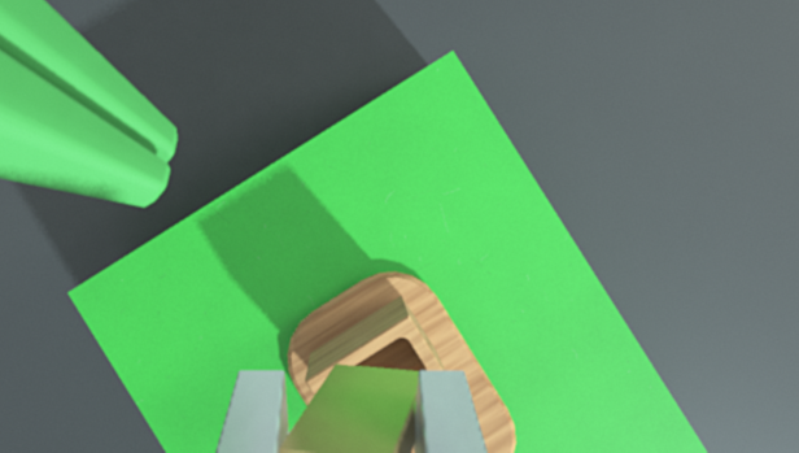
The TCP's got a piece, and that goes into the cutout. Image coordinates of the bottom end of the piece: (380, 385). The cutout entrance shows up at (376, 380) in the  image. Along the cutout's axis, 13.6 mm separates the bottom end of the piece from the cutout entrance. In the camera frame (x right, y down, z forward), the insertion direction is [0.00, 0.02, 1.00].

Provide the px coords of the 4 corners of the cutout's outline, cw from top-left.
(322, 385), (405, 333), (430, 374), (348, 427)

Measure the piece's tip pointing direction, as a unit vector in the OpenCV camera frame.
[0.25, -0.12, 0.96]

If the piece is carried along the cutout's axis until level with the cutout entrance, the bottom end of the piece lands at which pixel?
(377, 364)

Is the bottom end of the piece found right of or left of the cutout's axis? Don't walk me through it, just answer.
Right

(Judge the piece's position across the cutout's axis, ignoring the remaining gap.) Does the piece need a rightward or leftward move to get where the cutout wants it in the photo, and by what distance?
Leftward, 0.6 mm

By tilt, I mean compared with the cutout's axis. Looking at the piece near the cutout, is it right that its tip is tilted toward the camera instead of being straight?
Yes

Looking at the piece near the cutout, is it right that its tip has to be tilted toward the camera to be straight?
No

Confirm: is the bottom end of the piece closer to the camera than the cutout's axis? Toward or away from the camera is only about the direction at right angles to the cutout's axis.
Yes

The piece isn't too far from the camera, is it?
No, it isn't.

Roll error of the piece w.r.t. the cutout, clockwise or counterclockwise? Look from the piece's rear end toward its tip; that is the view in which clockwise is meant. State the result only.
Clockwise

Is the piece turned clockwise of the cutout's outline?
Yes.

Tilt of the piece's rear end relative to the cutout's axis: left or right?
Left

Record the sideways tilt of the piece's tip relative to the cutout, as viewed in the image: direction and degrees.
Right, 15°

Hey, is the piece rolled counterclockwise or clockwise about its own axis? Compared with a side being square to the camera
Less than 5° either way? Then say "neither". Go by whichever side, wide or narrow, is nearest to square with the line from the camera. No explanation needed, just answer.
Counterclockwise
